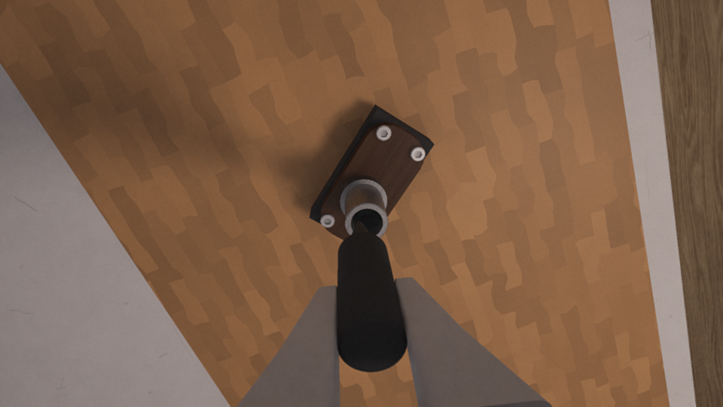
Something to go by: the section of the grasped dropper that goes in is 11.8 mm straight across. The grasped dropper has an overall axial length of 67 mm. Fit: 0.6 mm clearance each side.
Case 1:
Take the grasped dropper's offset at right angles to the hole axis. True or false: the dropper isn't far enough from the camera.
True
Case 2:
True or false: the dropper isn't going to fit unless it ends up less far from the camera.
False
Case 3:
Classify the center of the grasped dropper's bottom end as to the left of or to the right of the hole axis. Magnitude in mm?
3 mm left
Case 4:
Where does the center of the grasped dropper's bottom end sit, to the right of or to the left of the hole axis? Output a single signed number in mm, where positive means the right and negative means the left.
-3
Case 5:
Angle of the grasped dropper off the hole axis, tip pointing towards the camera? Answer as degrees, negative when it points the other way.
0
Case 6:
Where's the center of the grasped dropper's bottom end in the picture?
(359, 224)
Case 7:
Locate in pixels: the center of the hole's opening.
(366, 223)
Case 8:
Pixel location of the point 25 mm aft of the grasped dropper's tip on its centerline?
(362, 256)
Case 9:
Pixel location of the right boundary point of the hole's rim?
(382, 221)
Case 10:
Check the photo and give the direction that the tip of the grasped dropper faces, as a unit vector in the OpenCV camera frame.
[-0.05, -0.35, 0.93]
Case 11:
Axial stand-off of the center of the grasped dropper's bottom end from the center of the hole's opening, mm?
9 mm
